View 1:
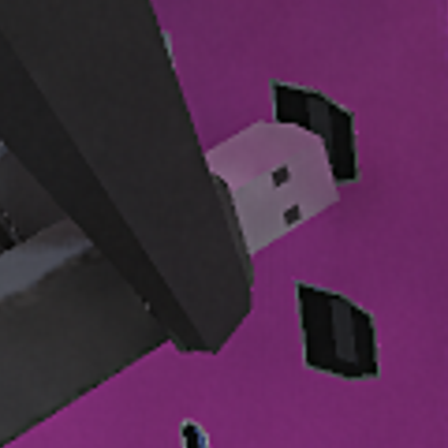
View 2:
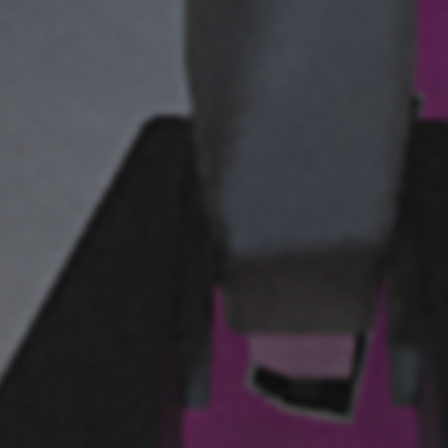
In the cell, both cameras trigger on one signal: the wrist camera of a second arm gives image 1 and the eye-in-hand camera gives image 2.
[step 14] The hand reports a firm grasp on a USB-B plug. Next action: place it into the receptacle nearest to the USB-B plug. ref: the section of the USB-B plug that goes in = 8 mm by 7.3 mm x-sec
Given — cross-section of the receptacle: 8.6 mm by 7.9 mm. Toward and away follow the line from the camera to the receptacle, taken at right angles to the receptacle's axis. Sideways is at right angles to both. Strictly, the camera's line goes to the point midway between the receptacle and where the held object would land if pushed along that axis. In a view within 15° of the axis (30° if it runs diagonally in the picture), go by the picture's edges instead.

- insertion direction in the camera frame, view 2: [0.03, 0.39, 0.92]
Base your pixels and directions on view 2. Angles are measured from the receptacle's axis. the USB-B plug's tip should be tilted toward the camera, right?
yes
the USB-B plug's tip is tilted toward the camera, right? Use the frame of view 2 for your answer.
no
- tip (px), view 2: (301, 326)
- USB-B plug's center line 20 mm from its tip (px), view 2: (301, 214)
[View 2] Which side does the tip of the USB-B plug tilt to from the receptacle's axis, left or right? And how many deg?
5° left
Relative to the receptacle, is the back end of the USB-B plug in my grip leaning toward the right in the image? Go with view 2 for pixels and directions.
Yes
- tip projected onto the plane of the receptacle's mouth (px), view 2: (305, 340)
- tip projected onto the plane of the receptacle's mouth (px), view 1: (323, 150)
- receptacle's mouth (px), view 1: (315, 137)
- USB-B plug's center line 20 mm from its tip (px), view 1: (133, 268)
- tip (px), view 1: (302, 165)
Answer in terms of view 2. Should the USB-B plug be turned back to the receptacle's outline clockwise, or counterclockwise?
clockwise
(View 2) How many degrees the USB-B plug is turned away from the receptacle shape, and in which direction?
13° counterclockwise
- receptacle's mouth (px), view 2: (310, 355)
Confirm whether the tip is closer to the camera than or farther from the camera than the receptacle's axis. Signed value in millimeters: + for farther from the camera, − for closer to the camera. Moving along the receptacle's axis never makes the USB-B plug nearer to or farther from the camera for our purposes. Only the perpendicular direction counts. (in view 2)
1
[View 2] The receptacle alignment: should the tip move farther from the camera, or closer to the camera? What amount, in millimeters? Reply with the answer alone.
1 mm closer
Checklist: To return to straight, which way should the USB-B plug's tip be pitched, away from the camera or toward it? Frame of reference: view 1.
The tip should be pitched 5° away from the camera.
